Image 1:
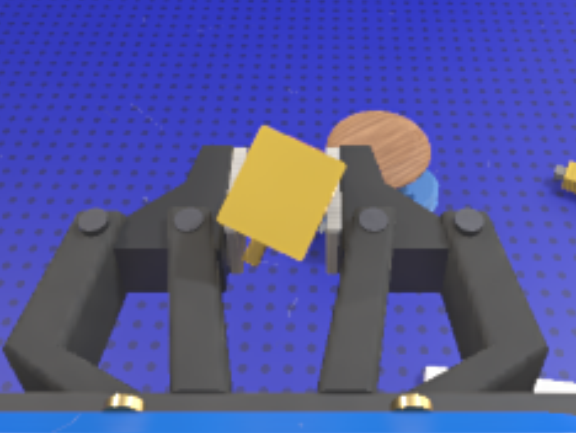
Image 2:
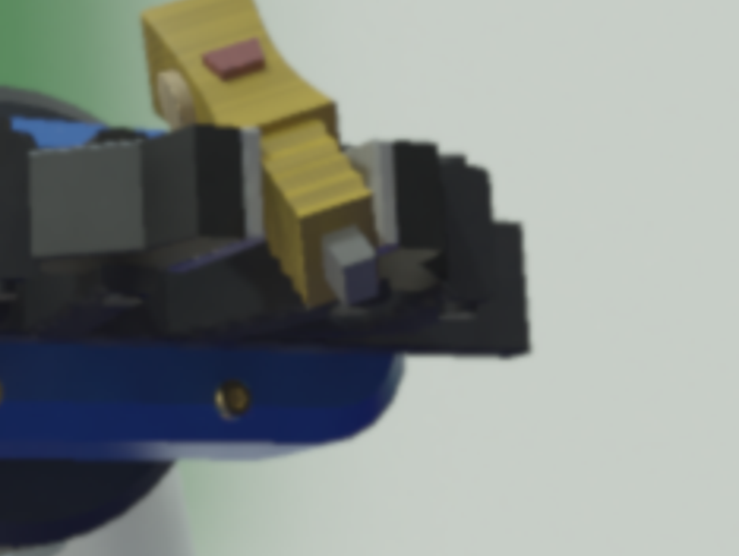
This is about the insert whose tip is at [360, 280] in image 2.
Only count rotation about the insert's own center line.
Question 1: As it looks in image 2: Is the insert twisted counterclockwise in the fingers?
yes
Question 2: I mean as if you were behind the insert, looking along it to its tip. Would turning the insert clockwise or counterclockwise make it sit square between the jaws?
counterclockwise
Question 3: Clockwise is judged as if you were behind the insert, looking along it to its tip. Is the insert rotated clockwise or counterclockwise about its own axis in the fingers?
clockwise
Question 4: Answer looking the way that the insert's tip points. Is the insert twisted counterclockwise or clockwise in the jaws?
clockwise
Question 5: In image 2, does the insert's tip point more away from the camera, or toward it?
toward
